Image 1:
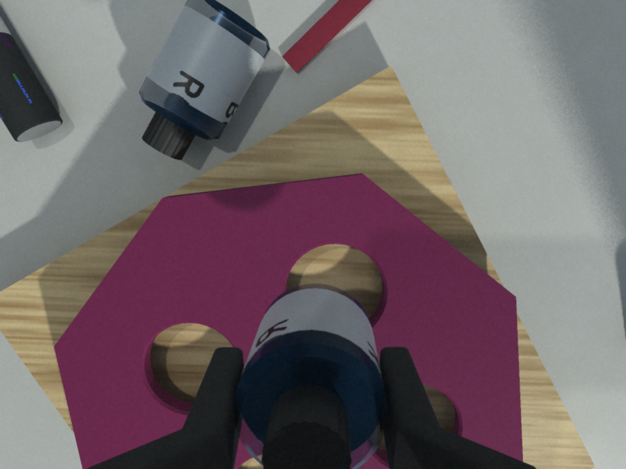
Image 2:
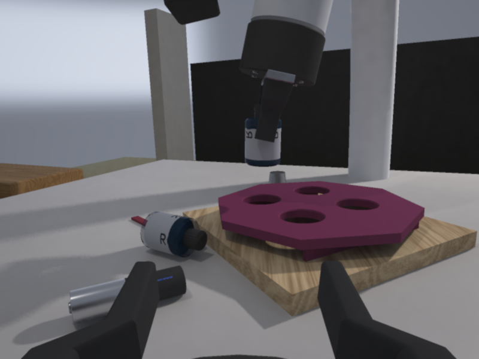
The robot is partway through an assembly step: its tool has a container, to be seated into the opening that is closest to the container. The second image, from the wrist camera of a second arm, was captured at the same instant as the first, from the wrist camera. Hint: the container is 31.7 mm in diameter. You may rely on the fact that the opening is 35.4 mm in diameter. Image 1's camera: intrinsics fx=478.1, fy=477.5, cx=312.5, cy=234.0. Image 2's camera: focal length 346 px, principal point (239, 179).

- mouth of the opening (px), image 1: (334, 293)
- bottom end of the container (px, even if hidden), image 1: (316, 334)
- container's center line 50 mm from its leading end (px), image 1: (307, 450)
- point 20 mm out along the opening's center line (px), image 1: (336, 312)
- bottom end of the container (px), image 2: (262, 163)
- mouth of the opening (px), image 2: (261, 199)
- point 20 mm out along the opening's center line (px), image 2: (261, 178)
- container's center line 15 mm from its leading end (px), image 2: (262, 147)
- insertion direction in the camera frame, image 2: [0.03, 0.98, 0.21]
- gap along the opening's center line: 34.9 mm
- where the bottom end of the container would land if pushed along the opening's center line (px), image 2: (263, 200)
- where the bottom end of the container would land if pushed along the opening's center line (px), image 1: (316, 296)

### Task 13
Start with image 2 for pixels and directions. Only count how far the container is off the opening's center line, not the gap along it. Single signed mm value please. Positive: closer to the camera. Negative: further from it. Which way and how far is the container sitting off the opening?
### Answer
6.3

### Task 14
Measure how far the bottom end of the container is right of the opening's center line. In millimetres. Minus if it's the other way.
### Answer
+1.3

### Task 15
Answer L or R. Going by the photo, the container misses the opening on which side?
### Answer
R

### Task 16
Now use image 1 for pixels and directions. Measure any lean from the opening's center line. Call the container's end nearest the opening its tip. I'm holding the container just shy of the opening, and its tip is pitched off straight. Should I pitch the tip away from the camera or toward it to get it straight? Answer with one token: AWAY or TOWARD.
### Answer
AWAY
